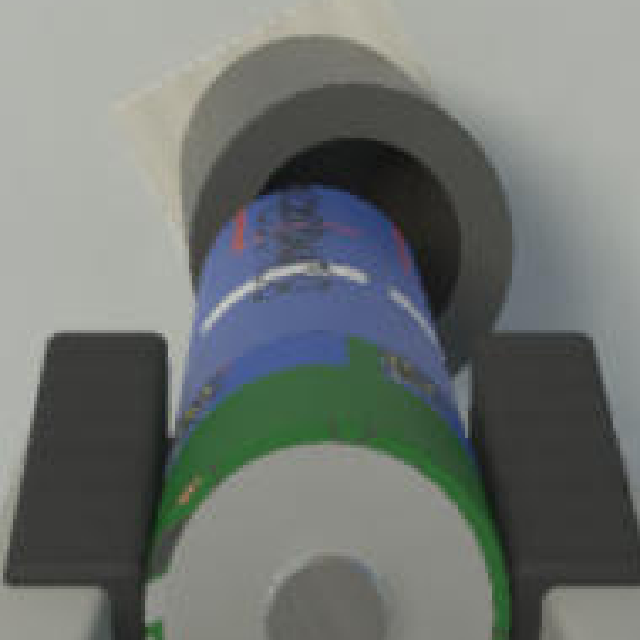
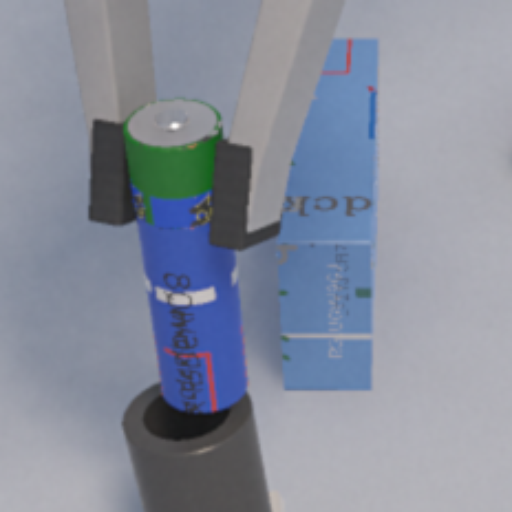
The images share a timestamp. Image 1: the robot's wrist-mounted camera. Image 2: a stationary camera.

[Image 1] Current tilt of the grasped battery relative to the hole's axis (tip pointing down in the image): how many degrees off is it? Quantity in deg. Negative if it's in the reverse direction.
0
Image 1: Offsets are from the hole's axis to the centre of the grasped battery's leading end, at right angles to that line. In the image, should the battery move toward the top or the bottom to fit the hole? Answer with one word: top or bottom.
top
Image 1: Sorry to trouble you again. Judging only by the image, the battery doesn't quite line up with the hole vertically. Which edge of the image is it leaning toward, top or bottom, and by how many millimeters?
Bottom, 2.9 mm
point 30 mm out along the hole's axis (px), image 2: [164, 309]
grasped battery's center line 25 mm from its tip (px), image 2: [194, 299]
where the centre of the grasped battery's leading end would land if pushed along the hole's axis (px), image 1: [303, 281]
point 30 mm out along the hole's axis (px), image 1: [394, 332]
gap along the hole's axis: 6.8 mm
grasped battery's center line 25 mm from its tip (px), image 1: [314, 377]
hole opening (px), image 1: [352, 249]
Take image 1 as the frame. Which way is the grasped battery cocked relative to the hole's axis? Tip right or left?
right
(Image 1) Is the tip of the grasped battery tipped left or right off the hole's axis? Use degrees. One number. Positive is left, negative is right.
-4
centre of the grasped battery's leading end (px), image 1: [309, 298]
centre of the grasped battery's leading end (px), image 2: [204, 386]
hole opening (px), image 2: [186, 412]
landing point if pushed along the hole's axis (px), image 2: [209, 408]
